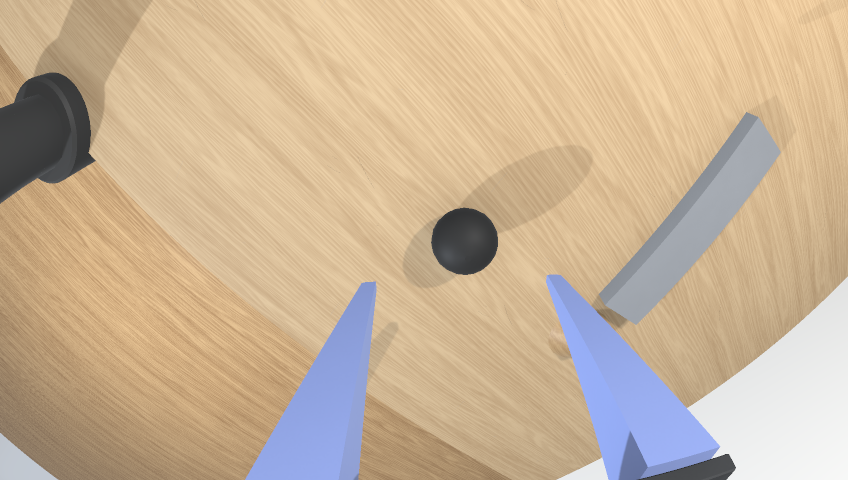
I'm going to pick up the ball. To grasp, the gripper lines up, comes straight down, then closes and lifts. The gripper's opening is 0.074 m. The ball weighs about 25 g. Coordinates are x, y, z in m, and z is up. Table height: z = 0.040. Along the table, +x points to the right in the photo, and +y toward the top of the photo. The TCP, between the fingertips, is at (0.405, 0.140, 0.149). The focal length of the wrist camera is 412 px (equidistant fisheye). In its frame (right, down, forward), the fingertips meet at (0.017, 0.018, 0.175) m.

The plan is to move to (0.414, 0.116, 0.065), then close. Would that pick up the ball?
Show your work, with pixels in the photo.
Open fingertips: (404, 240) and (519, 236)
Their height above the table: 0.025 m
Way in: clear.
The fingers overlap it by 0.018 m from their tips.
Width at the pads: 0.041 m
Once gripped, the pads press on it about 15° from head-on.
Weight: about 25 g
Center of mass: (464, 241), 0.004 m horizontally from the middle of where it's gripped
The pads can hold that.
Answer: Yes
